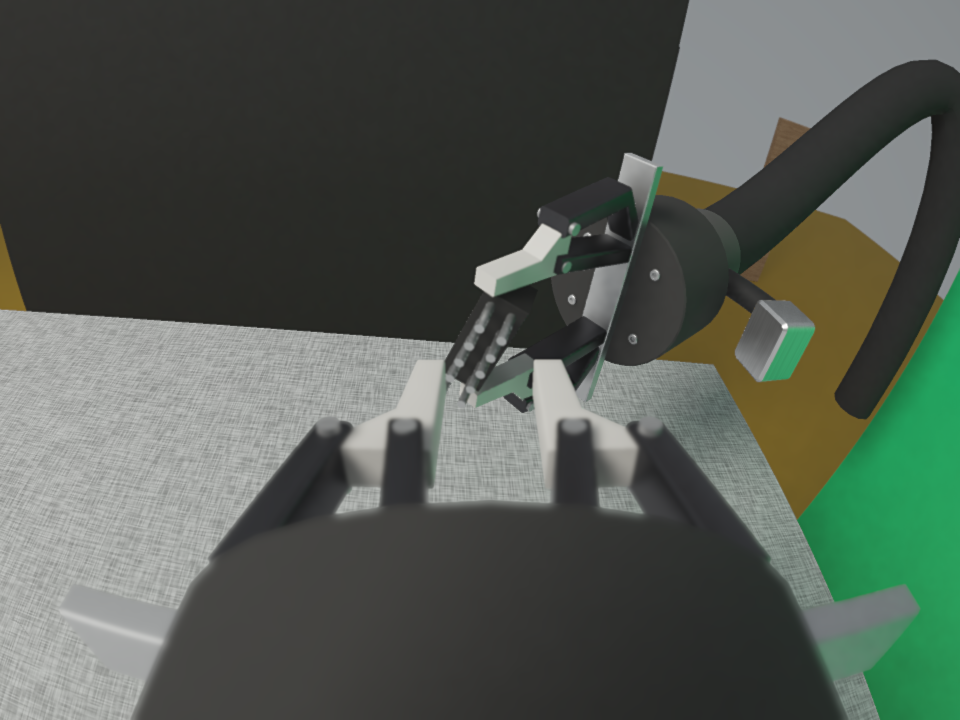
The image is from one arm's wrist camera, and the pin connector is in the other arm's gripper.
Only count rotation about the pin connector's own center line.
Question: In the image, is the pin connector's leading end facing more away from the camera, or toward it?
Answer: toward
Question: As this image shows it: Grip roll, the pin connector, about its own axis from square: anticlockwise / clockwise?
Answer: clockwise
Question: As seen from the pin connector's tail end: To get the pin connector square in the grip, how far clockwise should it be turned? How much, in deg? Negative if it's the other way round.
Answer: 18
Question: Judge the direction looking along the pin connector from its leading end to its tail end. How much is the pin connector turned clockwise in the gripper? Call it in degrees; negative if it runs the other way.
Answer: 18
